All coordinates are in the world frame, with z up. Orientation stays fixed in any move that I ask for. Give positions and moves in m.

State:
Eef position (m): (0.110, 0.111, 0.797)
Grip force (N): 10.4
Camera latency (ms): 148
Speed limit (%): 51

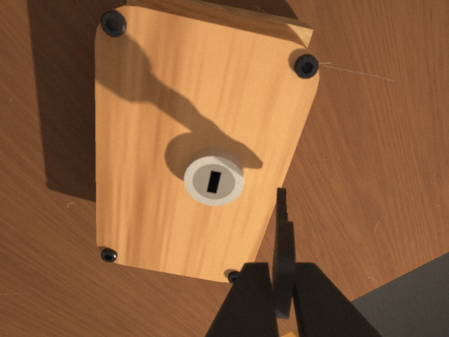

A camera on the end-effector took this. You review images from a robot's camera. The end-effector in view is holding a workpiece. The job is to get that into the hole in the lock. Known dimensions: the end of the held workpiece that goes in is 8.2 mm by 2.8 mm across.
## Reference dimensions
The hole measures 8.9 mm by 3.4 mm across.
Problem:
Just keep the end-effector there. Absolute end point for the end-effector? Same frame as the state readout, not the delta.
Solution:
(0.110, 0.111, 0.797)
